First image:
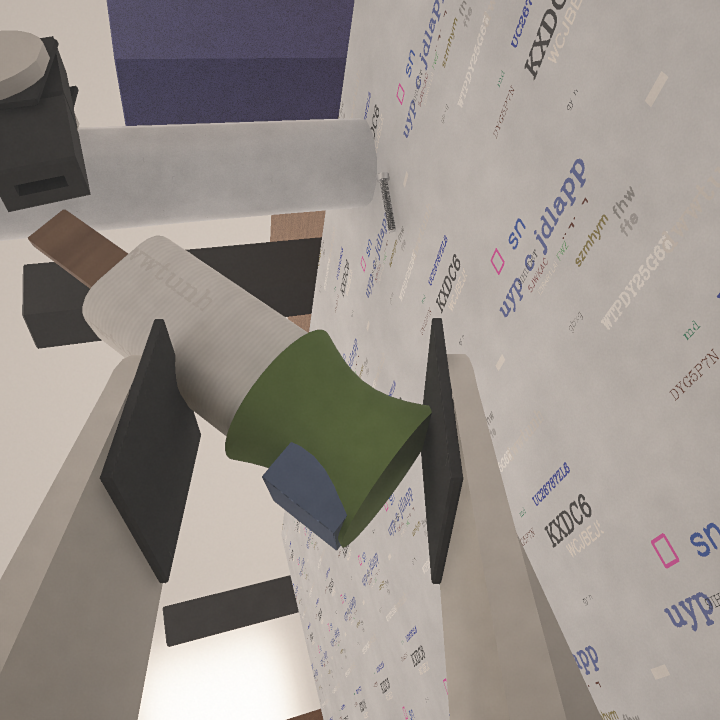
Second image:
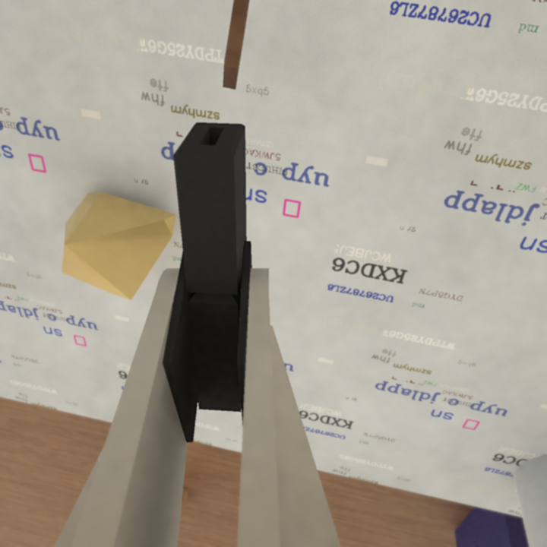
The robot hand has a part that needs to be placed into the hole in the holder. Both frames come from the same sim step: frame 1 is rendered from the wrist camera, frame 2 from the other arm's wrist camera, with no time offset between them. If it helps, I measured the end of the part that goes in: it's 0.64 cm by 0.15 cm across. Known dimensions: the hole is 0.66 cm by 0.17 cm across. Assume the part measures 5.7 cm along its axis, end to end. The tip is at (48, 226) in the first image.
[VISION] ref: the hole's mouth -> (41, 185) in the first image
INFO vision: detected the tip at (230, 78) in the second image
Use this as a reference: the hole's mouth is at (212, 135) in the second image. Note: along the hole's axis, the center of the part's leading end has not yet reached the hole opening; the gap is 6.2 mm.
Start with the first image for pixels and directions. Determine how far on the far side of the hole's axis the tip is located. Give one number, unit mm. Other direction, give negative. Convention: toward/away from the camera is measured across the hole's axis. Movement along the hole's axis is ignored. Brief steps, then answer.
The first image: tip at (48, 226), hole at (41, 185)
The second image: tip at (230, 78), hole at (212, 135)
Let g be the gap along the axis, d the offset away from the first image's camera, and s the offset to the right in the first image
s ≈ 0.2 mm
In the first image it looks 5.3 mm out along the axis: 0.53 g + 0.84 d = 5.3
In the second image it looks 5.7 mm out along the axis: 0.96 g - 0.13 d + 0.26 s = 5.7
Solving: g = 6.2 mm, d = 2.4 mm
Answer: 2.4

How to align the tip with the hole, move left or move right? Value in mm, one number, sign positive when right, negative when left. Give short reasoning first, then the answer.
Tip at (48, 226), hole at (41, 185)
Gap along the axis ≈ 6.2 mm
Pushed straight in, it lands at (44, 200)
Its miss has a component of 1.7 px right
Scale that way ≈ 7.99 px/mm
Offset = 1.7 / 7.99 = 0.2 mm
Answer: -0.2

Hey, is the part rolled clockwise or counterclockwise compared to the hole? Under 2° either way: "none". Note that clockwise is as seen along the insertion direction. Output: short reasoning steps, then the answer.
Across its tip, its midline runs from (29, 241) to (66, 212)
Matched to the hole, that would run from (27, 239) to (67, 214)
So it's rolled about 8° counterclockwise
Answer: counterclockwise

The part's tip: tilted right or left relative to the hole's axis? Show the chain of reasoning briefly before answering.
Tip at (48, 226)
50 mm back along its center line: (340, 438)
If it were straight, that would be at (88, 569)
The difference has a component of 270.8 px right
At about 10.12 px/mm, that's 270.8 / 10.12 = 26.8 mm
Its tail end leans asin(26.8 / 50) = 32° that way, so its tip points left
Answer: left
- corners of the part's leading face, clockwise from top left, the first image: (26, 238), (64, 208), (68, 215), (31, 245)
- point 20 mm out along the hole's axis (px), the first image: (52, 279)
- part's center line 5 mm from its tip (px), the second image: (237, 30)
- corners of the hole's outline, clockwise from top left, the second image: (209, 127), (223, 127), (215, 145), (199, 144)
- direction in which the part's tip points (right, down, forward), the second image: [-0.16, 0.99, 0.04]
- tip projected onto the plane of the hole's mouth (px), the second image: (231, 137)

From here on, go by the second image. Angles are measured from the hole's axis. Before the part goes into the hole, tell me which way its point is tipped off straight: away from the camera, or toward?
Toward

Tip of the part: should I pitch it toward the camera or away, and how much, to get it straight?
Away, 31°

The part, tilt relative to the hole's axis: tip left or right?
left

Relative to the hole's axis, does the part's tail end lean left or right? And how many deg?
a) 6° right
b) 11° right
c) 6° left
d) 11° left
b

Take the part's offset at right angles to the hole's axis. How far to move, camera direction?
0.8 mm away from the camera.
